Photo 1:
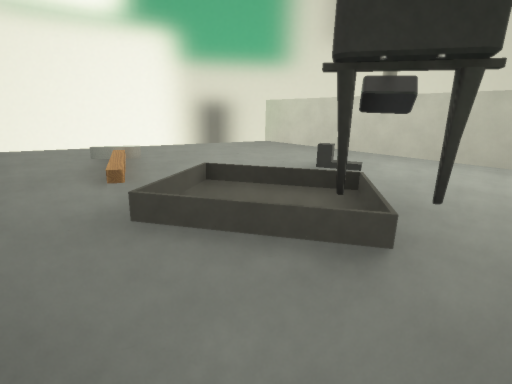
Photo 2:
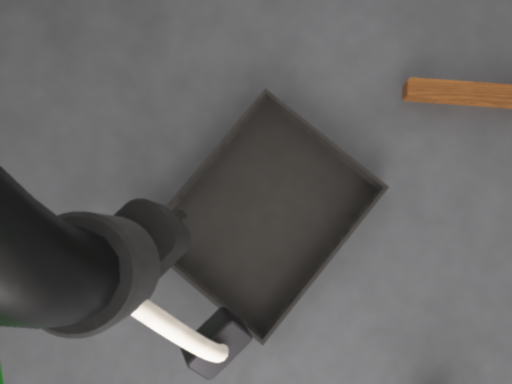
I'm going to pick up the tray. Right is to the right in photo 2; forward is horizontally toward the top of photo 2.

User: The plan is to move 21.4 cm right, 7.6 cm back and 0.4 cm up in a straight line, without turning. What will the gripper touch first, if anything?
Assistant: Nothing
